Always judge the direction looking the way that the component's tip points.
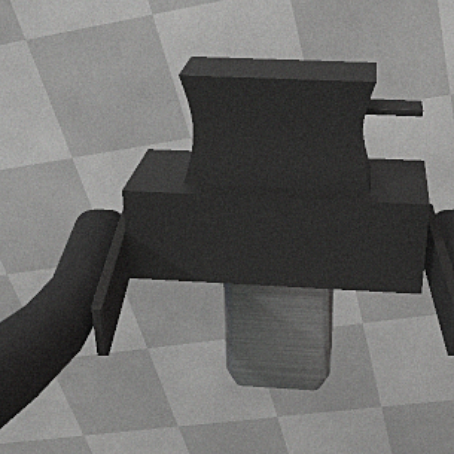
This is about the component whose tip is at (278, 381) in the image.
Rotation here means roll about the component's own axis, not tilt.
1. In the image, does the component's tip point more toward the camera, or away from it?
away
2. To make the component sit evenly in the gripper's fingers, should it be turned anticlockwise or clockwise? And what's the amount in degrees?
5.7° anticlockwise
